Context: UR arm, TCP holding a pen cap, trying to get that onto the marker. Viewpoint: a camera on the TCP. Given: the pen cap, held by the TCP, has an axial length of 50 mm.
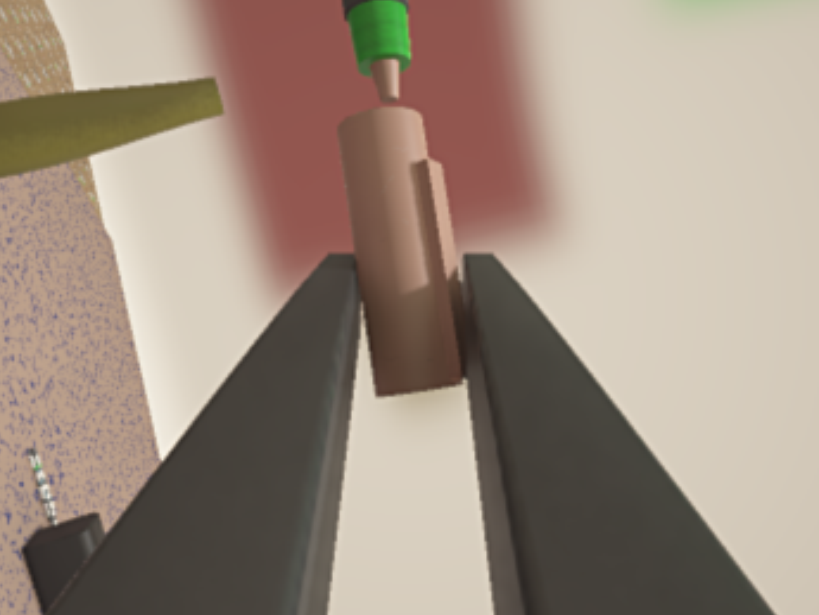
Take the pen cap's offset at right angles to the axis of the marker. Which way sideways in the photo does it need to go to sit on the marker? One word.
right
